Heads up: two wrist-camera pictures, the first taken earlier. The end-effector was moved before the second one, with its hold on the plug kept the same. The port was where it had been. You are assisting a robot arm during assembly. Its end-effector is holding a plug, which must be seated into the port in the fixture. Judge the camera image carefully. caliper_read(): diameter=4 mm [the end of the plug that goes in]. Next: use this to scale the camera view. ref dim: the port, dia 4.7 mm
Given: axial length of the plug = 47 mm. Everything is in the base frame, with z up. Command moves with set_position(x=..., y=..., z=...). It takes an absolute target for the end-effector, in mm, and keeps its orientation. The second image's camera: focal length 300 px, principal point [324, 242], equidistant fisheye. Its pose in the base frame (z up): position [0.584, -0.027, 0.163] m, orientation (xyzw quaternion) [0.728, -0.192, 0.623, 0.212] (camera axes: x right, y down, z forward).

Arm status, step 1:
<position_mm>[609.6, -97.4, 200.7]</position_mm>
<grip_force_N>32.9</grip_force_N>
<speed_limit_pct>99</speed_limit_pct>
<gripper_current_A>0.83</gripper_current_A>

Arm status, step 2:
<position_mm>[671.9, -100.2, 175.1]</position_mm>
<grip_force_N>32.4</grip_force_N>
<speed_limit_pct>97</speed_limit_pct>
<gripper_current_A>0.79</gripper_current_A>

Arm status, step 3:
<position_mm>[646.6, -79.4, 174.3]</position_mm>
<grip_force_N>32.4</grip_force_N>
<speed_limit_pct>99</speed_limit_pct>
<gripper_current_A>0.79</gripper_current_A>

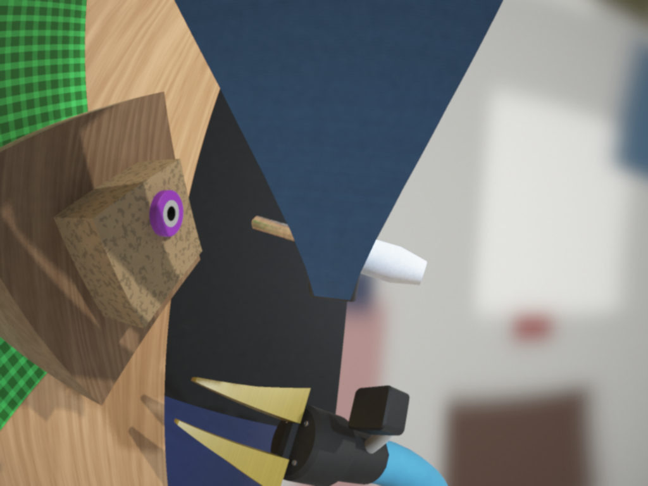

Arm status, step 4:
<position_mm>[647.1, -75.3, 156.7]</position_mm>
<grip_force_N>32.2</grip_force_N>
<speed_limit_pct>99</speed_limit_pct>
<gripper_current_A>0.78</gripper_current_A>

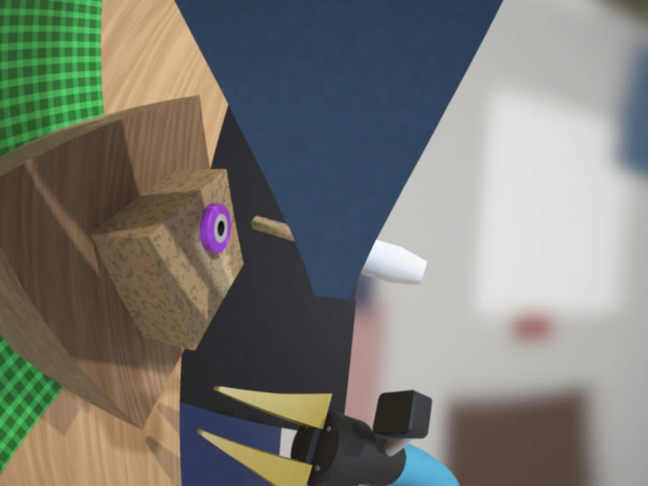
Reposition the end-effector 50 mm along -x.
set_position(x=597.1, y=-75.3, z=156.7)
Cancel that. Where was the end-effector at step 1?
[609.6, -97.4, 200.7]
